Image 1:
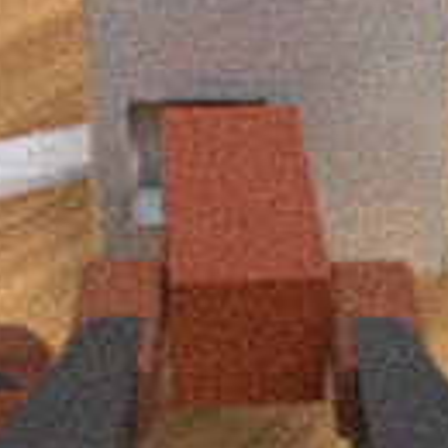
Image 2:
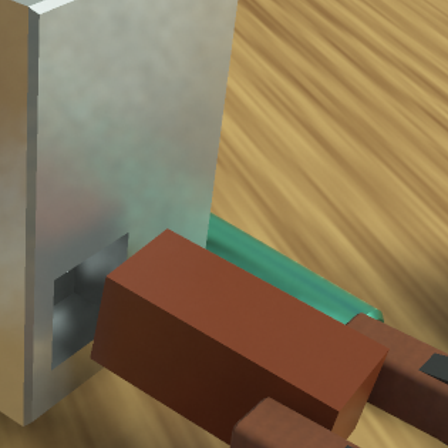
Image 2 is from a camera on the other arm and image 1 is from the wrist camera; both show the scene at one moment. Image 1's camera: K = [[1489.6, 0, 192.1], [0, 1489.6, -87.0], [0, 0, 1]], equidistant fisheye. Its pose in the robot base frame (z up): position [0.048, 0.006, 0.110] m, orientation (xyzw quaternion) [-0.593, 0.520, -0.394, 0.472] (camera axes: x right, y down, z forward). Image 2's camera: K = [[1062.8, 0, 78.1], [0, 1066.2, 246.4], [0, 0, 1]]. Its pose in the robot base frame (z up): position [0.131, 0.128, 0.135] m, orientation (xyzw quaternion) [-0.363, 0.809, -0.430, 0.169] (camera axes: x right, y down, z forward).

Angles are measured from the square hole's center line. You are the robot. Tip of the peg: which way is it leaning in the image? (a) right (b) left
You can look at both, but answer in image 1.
b

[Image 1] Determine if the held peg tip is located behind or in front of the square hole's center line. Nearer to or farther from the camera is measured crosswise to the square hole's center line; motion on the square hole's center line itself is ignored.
in front

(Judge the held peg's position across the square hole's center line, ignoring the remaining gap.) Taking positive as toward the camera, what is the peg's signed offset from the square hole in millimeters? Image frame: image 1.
+2.0 mm

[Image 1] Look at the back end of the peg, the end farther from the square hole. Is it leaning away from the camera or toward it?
Away

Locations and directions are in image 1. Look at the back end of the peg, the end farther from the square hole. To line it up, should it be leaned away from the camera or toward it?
Toward it

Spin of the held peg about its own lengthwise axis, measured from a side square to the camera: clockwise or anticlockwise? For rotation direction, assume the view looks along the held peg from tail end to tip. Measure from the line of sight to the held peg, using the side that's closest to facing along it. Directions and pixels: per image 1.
clockwise

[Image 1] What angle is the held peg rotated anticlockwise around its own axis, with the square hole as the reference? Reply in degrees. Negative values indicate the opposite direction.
-1
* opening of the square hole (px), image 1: [197, 162]
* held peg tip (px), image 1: [228, 164]
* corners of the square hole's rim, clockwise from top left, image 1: [127, 100], [264, 99], [265, 222], [132, 223]
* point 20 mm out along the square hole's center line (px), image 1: [191, 229]
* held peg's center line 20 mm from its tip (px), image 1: [238, 249]
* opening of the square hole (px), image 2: [90, 301]
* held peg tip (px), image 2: [128, 293]
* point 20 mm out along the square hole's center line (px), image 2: [192, 358]
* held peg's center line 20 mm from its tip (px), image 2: [236, 355]
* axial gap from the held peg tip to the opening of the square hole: 4.4 mm
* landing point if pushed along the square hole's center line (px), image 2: [107, 281]
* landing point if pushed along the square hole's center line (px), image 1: [228, 150]
